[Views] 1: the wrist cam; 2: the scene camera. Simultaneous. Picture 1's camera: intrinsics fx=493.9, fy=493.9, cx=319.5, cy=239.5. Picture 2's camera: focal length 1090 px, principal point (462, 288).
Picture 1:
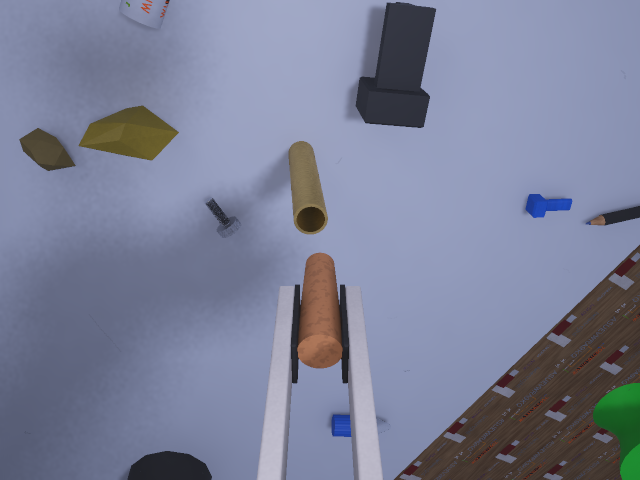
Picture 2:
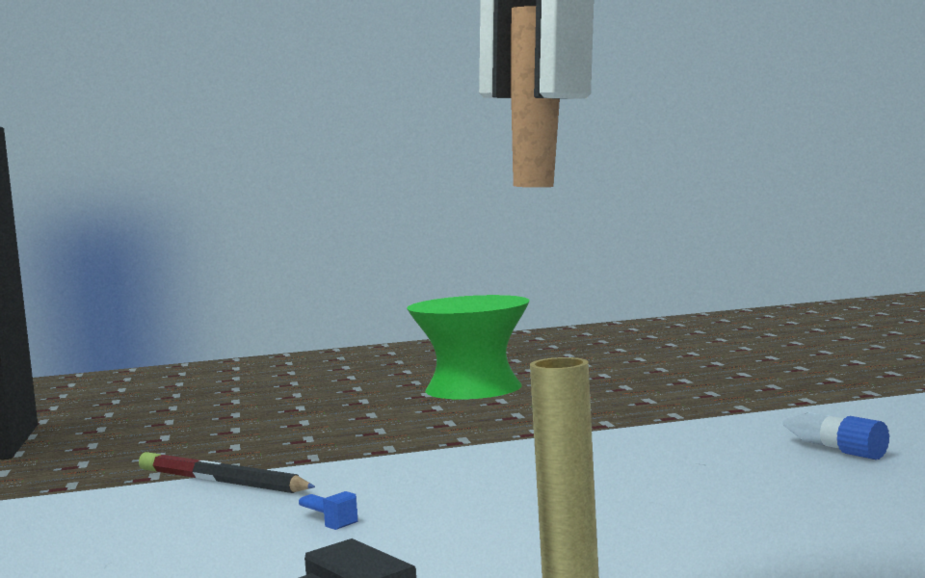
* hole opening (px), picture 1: (310, 219)
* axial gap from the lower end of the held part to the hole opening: 45.3 mm
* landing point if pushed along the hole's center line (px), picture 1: (311, 207)
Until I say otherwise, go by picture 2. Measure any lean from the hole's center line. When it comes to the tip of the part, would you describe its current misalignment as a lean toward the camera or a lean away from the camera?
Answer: Away
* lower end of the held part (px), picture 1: (320, 264)
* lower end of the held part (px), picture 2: (533, 186)
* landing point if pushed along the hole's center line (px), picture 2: (543, 367)
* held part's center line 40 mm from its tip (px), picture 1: (320, 345)
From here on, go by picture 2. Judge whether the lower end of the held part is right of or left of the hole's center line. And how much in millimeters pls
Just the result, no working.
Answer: left, 4.0 mm
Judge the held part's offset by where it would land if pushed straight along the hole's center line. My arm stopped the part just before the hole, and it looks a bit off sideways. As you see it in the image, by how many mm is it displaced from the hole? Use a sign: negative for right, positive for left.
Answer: +4.0 mm
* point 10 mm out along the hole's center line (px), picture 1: (312, 230)
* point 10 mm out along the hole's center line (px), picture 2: (556, 324)
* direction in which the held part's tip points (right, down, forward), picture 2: [-0.01, 0.99, 0.16]
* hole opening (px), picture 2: (558, 363)
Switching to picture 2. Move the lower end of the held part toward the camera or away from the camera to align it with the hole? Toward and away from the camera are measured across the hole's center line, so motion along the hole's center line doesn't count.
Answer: away
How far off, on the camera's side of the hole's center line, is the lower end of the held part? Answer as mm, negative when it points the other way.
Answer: +4.2
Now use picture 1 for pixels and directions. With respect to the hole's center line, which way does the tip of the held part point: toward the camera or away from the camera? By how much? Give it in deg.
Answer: toward, 1 degree
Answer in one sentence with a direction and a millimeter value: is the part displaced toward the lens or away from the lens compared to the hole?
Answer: It is displaced 5.7 mm toward the lens.
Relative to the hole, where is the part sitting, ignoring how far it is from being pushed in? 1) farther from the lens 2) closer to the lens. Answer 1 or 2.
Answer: 2
